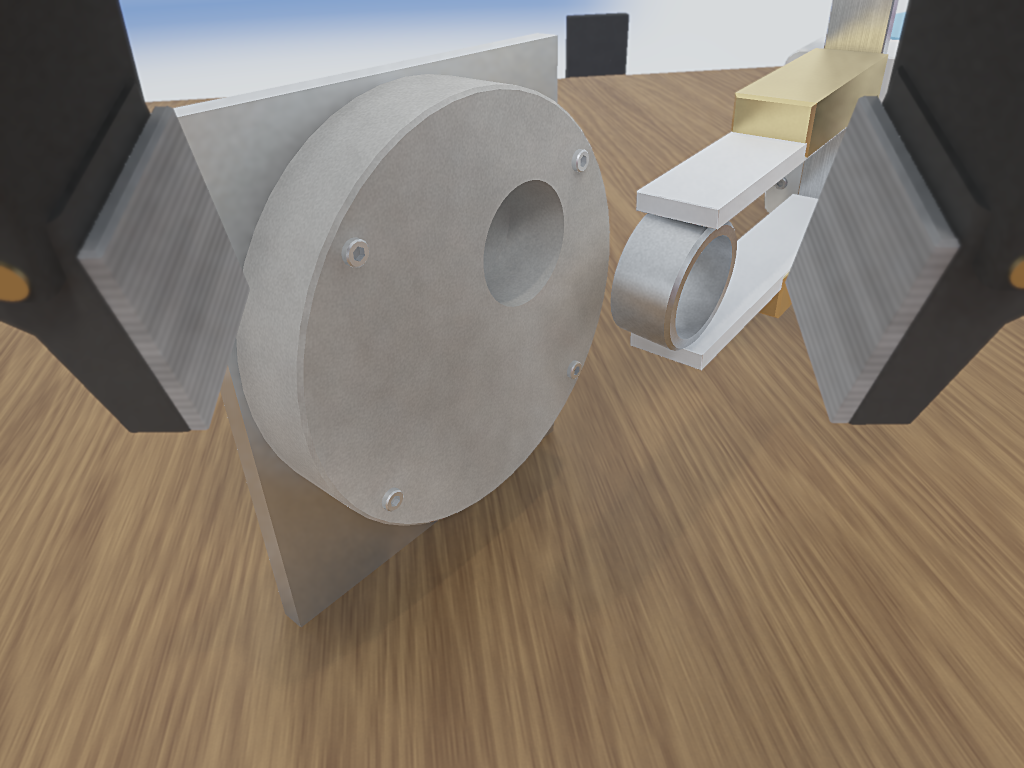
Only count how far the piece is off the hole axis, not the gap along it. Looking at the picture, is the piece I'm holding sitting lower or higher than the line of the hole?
higher
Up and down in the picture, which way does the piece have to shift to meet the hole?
Down
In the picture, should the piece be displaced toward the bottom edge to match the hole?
Yes
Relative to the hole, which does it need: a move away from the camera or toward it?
toward
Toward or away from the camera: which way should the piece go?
Toward the camera
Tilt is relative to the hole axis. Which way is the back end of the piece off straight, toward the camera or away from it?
Away from the camera, by 2°.
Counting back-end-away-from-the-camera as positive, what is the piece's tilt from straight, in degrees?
2 degrees
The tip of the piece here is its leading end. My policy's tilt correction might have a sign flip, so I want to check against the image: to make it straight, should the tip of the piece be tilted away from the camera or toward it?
The tip should be tilted away from the camera.
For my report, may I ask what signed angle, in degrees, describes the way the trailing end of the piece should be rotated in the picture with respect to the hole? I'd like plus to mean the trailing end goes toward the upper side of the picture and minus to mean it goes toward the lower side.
+4°
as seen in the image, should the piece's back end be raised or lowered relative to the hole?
it should be raised.
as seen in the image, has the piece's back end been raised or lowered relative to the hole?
it's been lowered.
